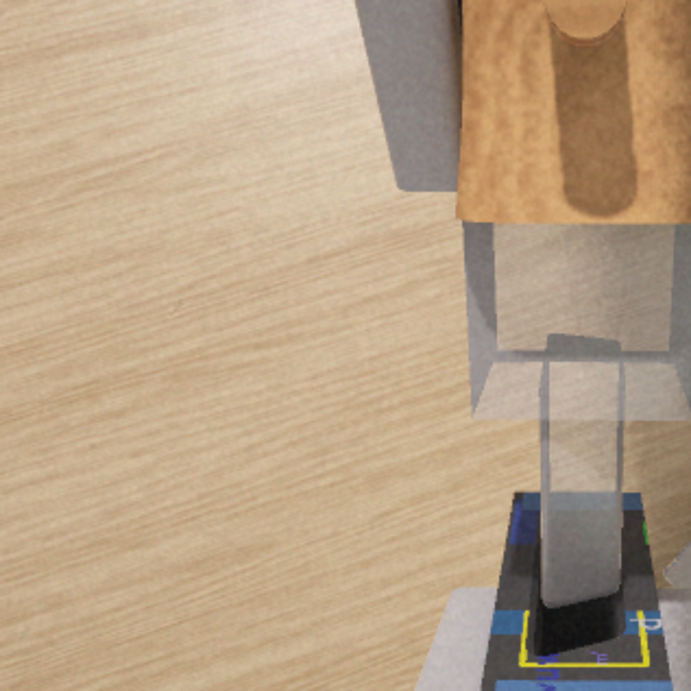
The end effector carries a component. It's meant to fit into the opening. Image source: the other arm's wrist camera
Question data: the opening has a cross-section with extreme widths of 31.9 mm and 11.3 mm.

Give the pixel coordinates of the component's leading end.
[582, 557]

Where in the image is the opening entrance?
[576, 591]

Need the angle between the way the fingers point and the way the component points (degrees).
23°

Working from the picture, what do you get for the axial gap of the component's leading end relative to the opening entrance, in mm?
2.1 mm

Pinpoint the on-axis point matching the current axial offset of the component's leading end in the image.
[576, 578]

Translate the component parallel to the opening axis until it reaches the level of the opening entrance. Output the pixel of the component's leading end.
[581, 570]

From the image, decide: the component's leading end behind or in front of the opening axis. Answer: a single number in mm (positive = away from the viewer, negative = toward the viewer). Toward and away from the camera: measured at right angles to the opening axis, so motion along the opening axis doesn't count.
6.5

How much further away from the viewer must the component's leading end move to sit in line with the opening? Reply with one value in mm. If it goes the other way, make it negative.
-6.5
